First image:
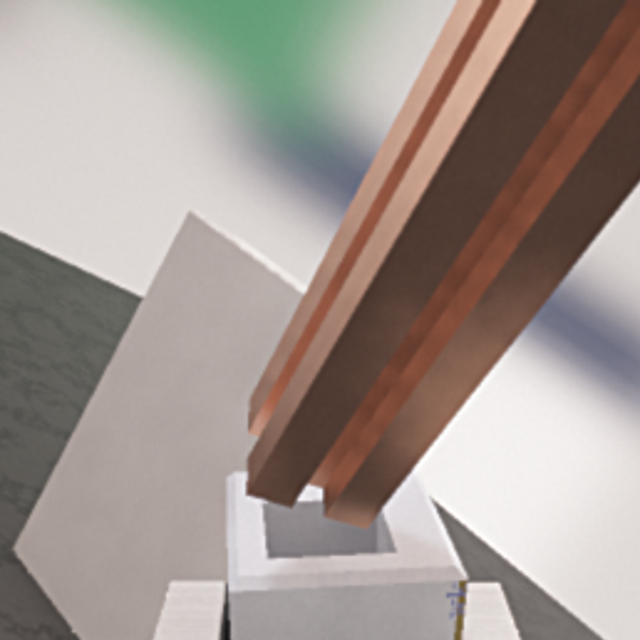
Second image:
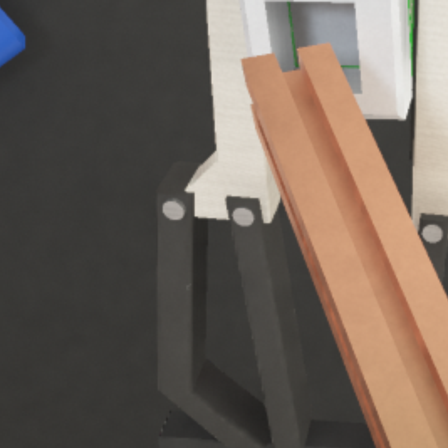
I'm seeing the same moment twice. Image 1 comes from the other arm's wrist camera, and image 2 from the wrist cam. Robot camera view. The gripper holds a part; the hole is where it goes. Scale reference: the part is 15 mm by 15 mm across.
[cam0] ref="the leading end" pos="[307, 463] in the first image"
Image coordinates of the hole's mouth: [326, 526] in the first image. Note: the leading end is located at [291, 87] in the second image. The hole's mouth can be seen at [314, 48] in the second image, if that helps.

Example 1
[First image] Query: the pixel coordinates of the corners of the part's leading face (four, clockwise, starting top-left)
[249, 399], [361, 435], [366, 529], [245, 495]
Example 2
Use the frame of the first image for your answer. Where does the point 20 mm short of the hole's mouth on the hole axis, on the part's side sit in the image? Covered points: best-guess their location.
[326, 371]
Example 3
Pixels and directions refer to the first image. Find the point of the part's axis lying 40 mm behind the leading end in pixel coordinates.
[500, 162]
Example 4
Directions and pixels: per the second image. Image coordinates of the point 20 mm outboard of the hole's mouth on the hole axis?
[293, 79]
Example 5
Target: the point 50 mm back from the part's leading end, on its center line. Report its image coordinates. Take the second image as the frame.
[383, 306]
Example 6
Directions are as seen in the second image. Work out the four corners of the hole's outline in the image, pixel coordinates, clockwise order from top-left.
[264, 0], [354, 2], [362, 94], [276, 92]
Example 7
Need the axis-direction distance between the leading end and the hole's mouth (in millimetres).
10.4 mm
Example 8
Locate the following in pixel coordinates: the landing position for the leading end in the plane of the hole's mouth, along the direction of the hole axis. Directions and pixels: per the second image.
[302, 71]
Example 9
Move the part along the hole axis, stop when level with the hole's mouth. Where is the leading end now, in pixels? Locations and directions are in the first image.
[307, 541]
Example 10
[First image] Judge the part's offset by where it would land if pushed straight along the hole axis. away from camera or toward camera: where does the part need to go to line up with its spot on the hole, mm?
away from camera, 4.2 mm
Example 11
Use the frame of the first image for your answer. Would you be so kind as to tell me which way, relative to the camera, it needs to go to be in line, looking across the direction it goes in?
Away from the camera
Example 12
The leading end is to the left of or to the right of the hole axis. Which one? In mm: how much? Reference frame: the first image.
left, 2.3 mm
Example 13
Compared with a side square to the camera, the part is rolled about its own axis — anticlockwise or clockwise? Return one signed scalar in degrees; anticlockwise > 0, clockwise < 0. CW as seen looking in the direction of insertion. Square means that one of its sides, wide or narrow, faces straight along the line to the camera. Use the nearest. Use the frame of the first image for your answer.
24.1
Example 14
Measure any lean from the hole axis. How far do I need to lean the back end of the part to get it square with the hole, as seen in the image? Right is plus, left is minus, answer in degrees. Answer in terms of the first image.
-24.6°
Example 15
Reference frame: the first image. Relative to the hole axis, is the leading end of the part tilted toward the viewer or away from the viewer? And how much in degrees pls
away, 23.8°
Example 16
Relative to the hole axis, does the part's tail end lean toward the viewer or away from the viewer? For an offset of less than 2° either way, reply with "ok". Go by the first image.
toward
